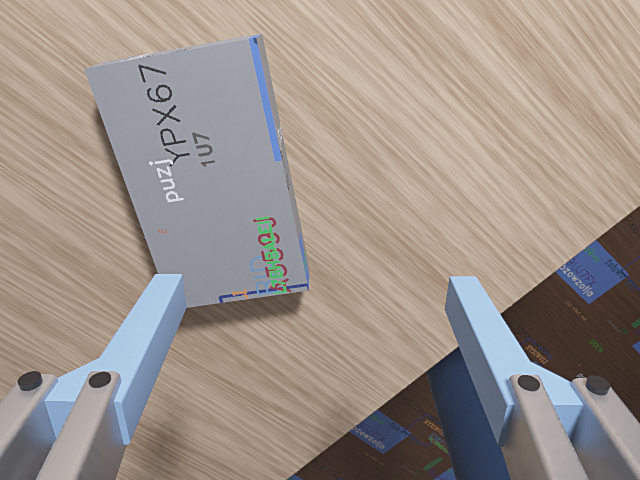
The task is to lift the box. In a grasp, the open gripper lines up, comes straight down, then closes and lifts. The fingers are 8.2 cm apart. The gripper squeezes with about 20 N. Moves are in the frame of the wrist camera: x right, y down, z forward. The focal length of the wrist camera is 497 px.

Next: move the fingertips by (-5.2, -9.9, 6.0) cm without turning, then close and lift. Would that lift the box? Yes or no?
No

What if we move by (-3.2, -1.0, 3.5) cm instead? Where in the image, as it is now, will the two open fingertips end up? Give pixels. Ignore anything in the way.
(125, 255) and (339, 257)

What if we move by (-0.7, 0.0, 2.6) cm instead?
(183, 284) and (408, 286)

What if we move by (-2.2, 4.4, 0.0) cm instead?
(114, 433) and (376, 434)

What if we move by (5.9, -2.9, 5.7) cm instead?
(359, 210) and (550, 212)

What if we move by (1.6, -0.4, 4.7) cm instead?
(254, 269) and (455, 271)

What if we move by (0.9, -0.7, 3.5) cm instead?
(232, 262) and (446, 264)

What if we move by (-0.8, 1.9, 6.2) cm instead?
(204, 320) and (391, 321)
